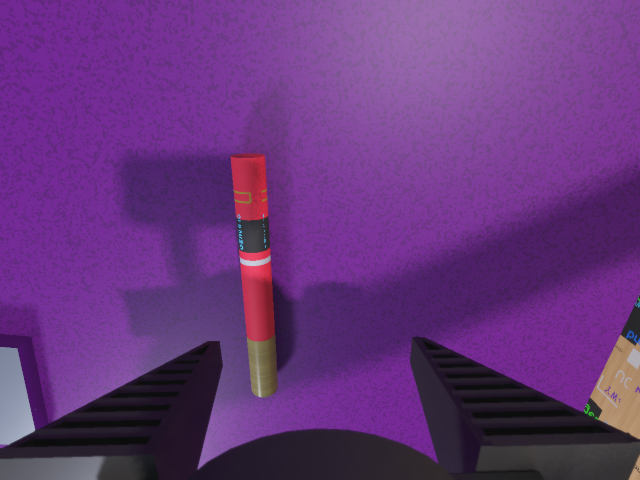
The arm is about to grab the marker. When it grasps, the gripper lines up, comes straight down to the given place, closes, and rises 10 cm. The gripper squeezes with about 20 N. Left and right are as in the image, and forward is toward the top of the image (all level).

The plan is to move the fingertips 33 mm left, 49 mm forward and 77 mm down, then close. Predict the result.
It's held firmly, and lifts cleanly.
